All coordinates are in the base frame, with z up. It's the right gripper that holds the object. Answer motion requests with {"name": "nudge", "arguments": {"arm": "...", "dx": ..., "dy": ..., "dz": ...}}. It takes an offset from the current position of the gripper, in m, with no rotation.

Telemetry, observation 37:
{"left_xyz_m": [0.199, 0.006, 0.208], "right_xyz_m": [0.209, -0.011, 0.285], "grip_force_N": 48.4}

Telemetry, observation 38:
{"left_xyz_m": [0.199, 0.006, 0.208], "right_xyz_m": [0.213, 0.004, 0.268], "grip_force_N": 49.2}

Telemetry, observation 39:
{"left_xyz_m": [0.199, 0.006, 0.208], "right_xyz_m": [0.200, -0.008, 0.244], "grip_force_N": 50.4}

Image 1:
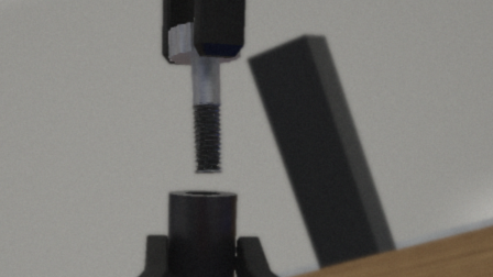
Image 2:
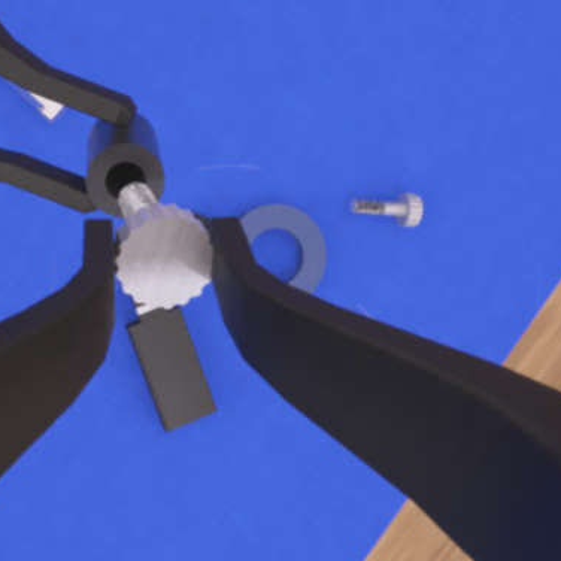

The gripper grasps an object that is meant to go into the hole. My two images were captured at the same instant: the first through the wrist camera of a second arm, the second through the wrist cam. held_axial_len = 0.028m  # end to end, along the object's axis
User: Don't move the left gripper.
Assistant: {"name": "nudge", "arguments": {"arm": "left", "dx": 0.000, "dy": 0.000, "dz": 0.000}}
